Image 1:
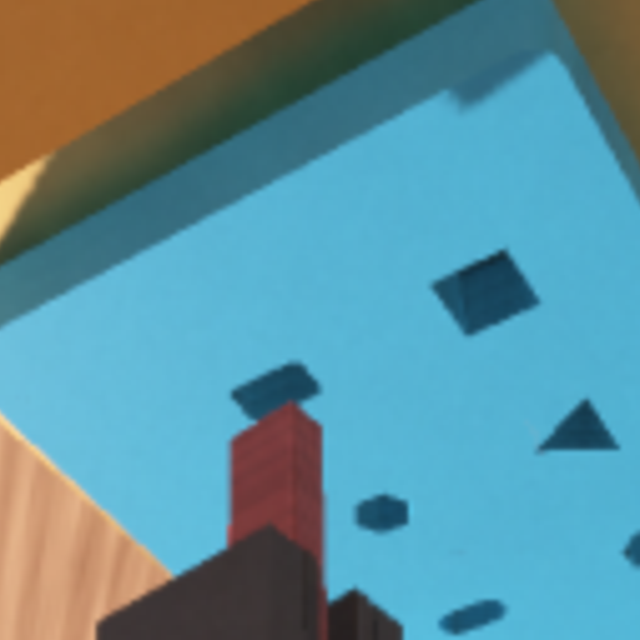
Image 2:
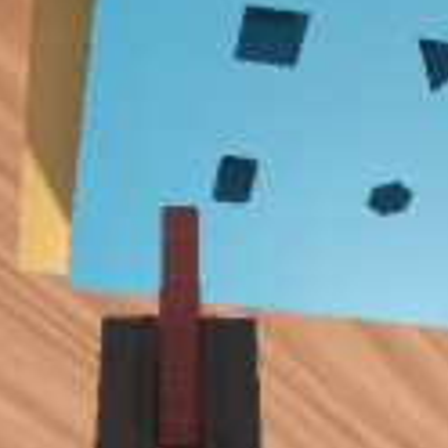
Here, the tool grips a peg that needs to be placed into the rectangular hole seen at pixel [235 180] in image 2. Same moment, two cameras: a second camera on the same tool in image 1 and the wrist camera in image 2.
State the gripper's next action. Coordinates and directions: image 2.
Twist the peg 8.3° clockwise, as seen from its back end. Move the peg 6.7 mm to the right and 6.0 mm further from the camera. Then slide it straight in.
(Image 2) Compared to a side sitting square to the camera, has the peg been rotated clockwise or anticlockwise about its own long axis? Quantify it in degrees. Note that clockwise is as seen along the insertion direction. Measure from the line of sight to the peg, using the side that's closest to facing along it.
0.0°
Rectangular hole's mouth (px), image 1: (275, 392)
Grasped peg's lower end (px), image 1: (275, 434)
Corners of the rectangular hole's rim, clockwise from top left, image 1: (225, 392), (297, 358), (325, 391), (254, 424)
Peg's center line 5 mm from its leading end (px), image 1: (275, 478)
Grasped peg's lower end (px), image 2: (180, 228)
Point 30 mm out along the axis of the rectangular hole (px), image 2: (241, 365)
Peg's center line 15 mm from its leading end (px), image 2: (179, 328)
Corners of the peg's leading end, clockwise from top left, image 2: (161, 206), (199, 206), (198, 250), (161, 250)
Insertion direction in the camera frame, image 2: [0.00, -0.81, 0.58]
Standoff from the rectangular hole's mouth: 14.5 mm
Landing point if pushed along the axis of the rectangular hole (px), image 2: (180, 144)
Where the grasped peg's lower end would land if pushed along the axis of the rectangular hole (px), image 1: (274, 317)
